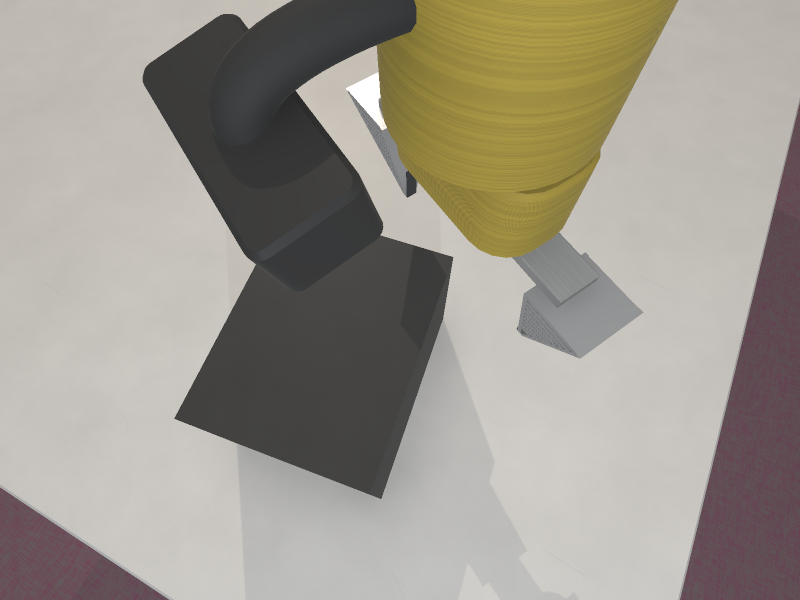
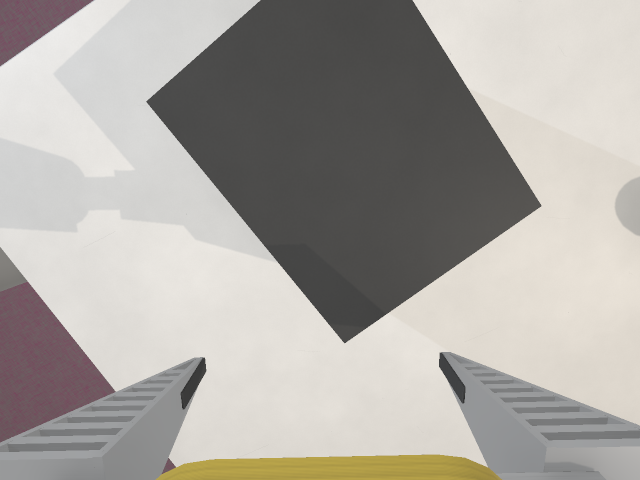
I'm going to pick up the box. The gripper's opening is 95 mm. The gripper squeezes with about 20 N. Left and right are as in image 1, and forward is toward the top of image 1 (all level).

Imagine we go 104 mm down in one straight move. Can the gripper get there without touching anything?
No
